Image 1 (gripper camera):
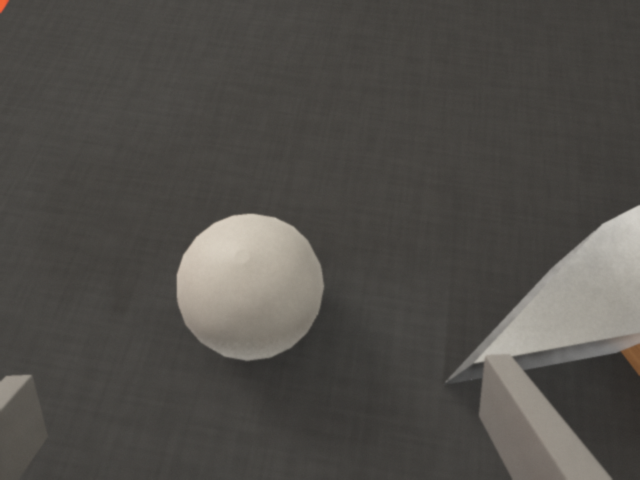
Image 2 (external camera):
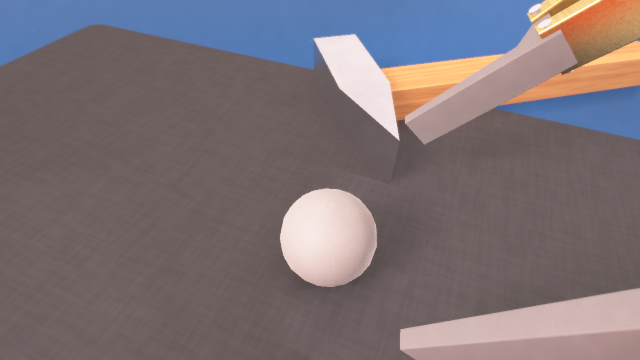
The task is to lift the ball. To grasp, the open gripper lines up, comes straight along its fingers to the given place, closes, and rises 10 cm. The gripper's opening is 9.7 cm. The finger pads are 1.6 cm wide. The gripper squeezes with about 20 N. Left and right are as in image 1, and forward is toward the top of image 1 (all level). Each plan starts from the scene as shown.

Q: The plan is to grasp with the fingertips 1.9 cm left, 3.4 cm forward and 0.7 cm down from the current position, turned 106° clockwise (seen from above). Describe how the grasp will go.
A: It slips out of the fingers as they lift.

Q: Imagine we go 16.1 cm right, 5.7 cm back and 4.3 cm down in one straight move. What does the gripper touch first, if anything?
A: The hammer

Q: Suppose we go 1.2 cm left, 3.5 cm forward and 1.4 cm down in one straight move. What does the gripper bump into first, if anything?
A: The hammer
